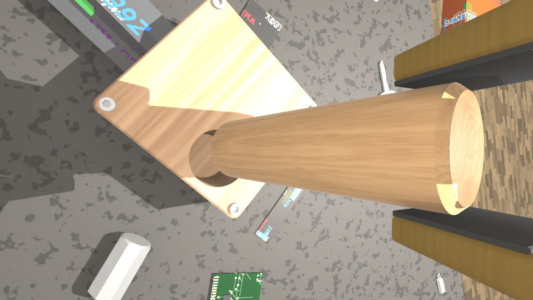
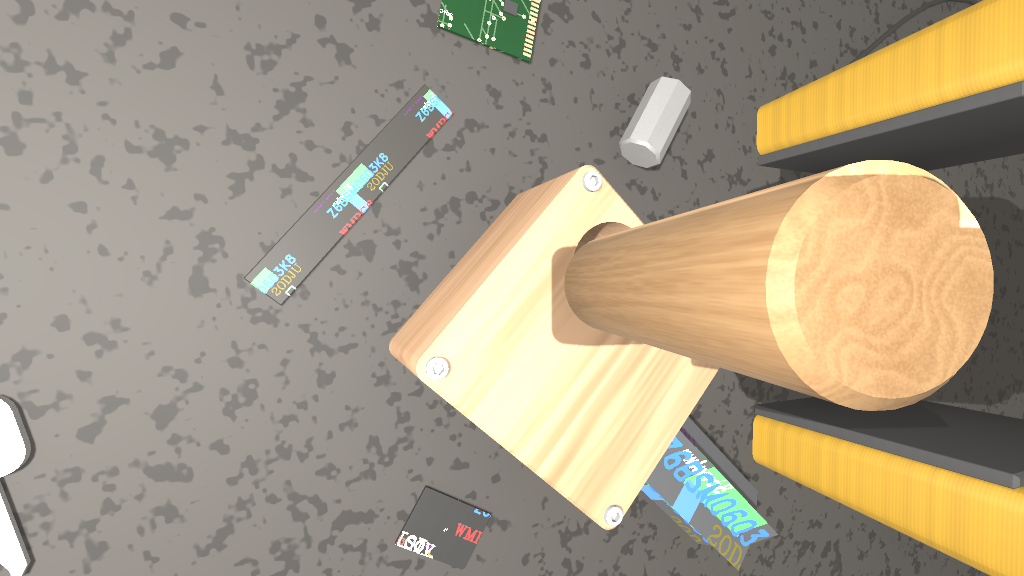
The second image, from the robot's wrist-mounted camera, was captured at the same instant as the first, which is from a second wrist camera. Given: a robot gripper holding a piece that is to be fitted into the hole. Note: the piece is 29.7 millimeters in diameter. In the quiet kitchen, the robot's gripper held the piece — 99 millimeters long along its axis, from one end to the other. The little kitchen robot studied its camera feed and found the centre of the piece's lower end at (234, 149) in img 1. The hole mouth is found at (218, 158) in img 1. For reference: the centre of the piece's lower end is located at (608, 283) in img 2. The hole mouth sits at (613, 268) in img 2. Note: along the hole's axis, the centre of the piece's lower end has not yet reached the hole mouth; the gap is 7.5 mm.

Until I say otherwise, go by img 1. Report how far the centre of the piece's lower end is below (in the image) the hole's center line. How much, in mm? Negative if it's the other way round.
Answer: -5.1

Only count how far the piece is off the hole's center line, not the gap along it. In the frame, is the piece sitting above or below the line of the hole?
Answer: Above
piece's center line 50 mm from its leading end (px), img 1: (304, 149)
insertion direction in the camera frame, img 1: [-0.39, -0.02, 0.92]
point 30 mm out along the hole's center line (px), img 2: (675, 265)
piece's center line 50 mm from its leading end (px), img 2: (685, 284)
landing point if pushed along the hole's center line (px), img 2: (595, 283)
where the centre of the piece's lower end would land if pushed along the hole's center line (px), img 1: (231, 149)
